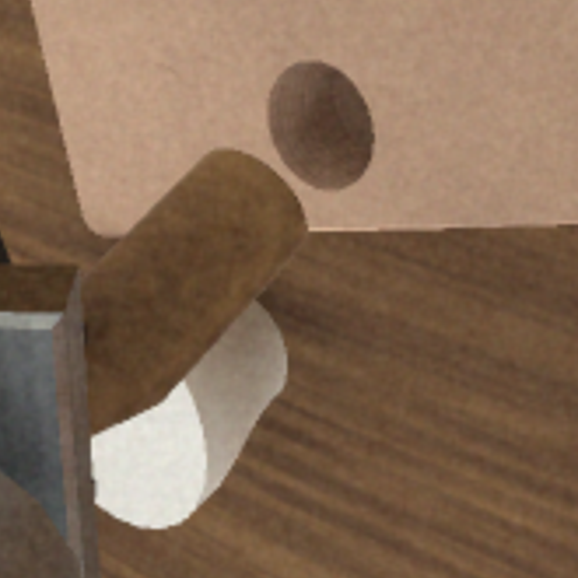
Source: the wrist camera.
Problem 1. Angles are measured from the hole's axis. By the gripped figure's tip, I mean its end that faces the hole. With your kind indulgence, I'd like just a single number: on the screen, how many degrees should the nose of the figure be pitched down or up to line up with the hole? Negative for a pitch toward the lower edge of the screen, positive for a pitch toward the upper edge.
-19.4°
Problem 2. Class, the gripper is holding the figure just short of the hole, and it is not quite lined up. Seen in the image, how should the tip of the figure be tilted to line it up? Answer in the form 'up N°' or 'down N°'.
down 19.4°
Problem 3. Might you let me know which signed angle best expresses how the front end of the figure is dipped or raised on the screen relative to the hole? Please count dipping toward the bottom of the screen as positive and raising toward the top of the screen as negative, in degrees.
-19.4°
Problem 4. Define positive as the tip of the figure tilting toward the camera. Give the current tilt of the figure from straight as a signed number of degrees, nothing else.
11.5
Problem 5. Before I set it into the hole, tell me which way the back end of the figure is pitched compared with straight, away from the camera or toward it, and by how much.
Away from the camera by 11.5°
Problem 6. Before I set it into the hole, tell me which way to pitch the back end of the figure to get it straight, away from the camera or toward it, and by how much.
Toward the camera by 11.5°
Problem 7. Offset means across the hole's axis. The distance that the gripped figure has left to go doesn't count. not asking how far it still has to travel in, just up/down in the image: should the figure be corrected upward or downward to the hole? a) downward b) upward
b
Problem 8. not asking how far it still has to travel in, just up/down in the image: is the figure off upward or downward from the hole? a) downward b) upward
a
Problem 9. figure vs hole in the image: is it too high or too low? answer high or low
low
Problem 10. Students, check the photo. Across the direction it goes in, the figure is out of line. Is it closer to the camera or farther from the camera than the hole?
Closer
